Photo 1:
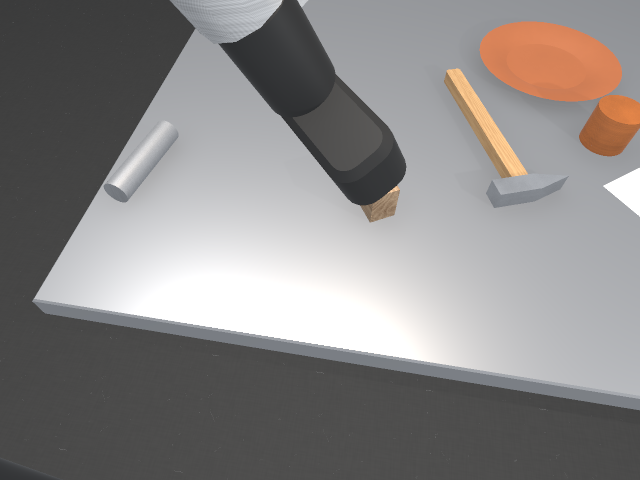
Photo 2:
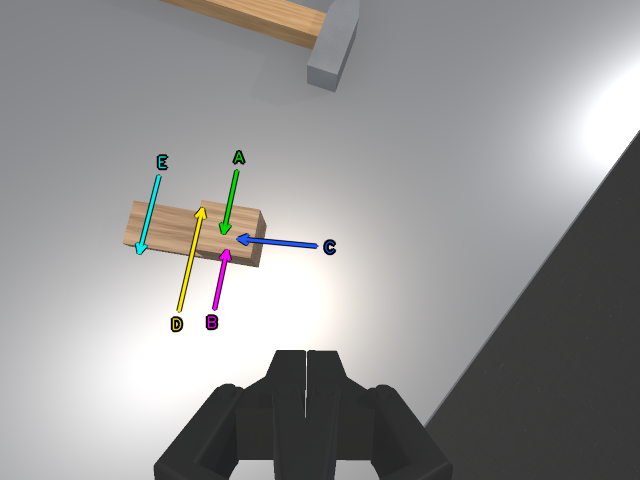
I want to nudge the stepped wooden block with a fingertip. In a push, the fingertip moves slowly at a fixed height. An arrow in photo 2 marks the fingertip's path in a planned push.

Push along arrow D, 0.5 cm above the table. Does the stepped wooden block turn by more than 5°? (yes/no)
yes
